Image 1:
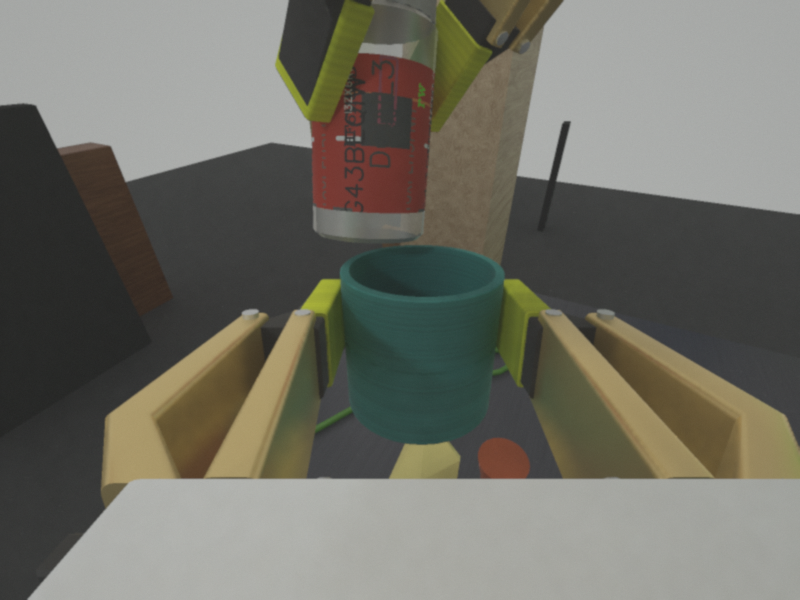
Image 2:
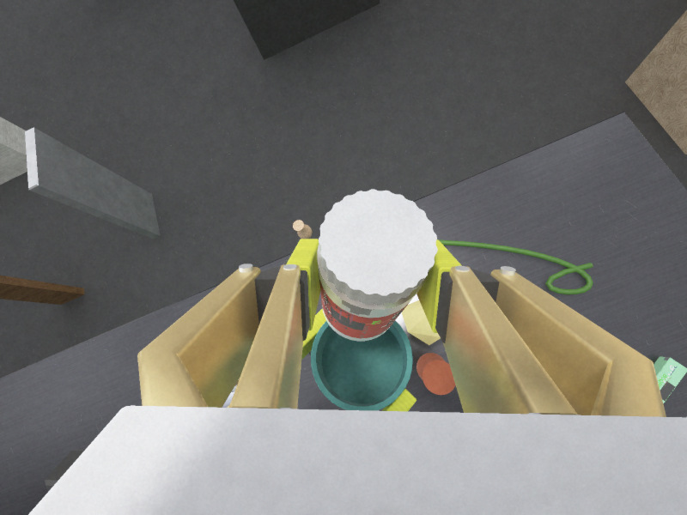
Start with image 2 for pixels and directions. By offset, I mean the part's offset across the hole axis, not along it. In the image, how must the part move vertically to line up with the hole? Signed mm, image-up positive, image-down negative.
-30.1 mm
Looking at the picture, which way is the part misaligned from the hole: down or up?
Up
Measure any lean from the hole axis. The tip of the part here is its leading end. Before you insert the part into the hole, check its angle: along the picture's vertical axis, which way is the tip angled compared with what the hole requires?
Down
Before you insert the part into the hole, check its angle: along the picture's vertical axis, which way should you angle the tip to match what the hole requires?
Up
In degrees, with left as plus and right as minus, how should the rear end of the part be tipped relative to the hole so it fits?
+6°
